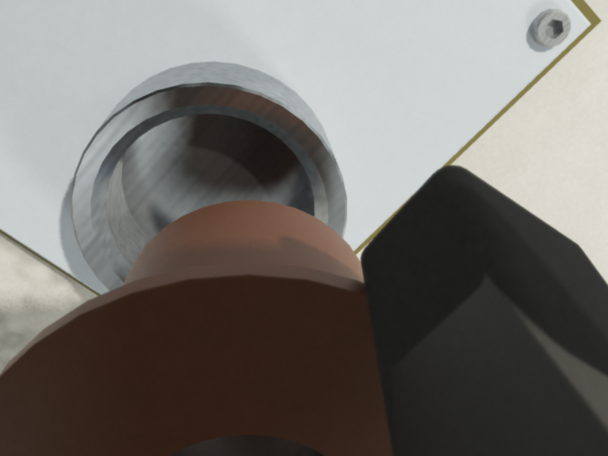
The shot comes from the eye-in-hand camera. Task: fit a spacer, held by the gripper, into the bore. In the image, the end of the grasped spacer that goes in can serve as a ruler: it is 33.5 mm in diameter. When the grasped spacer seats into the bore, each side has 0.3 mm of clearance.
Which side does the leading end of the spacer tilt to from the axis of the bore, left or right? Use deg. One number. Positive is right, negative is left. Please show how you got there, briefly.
Leading end at (248, 320)
20 mm back along its center line: (246, 423)
If it were straight, that would be at (248, 440)
The difference has a component of 2.7 px left
At about 10.0 px/mm, that's 2.7 / 10.0 = 0.3 mm
Its rear end leans asin(0.3 / 20) = 1° that way, so its leading end points right
So: 1
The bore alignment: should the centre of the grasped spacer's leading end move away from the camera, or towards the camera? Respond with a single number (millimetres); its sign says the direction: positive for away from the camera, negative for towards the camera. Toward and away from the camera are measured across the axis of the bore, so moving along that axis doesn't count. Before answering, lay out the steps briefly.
Leading end at (248, 320), bore at (211, 219)
Gap along the axis ≈ 21.4 mm
Pushed straight in, it lands at (248, 242)
Its miss has a component of 20.8 px away from the camera
Scale that way ≈ 5.44 px/mm
Offset = 20.8 / 5.44 = 3.8 mm
So: -3.8
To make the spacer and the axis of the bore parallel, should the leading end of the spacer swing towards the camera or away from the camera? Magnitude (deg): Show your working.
If it were straight, the spacer would be seen about 36° from end-on
It's seen about 30° from end-on
Its rear end leans 36 - 30 = 6° towards the camera, so its leading end points away from the camera
So: towards, 6°
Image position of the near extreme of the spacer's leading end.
(257, 200)
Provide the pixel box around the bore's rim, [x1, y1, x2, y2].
[103, 117, 315, 307]
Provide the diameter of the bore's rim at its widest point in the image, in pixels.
212 px
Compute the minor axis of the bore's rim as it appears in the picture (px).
188 px
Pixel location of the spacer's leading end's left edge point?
(119, 313)
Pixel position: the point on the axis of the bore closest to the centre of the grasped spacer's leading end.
(201, 293)
